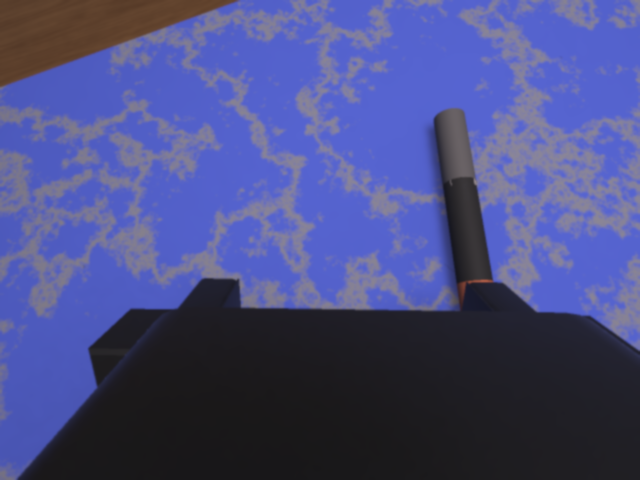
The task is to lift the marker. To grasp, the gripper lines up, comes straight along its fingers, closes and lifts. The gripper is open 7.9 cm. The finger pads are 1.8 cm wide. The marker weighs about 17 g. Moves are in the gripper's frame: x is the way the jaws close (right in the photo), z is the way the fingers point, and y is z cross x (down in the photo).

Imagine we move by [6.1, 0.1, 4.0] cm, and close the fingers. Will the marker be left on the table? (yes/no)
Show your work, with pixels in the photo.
Open fingertips: [391, 263] and [562, 265]
Their height above the table: 1.2 cm
Way in: clear.
The fingers overlap it by 1.1 cm from their tips.
Width at the pads: 1.5 cm
Once gripped, the pads press on it head-on.
Weight: about 17 g
Center of mass: [467, 239]
The pads can hold that.
Answer: no

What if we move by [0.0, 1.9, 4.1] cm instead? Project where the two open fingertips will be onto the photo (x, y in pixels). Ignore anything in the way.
[262, 295] and [425, 298]
